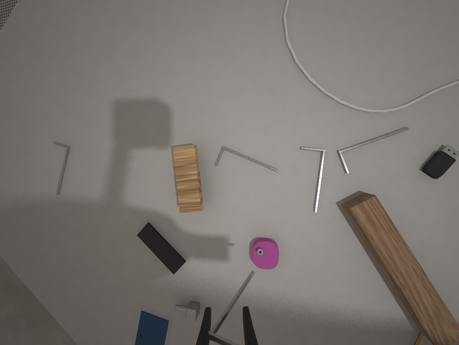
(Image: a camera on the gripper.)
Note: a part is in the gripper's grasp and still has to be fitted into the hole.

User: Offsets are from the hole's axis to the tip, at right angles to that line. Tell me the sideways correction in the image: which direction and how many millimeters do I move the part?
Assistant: Right, 6 mm

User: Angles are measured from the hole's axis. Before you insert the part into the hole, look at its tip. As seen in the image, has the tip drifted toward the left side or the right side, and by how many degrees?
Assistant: The right side, 16 degrees

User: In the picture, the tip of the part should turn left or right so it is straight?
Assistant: left

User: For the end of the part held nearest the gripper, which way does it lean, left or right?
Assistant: left
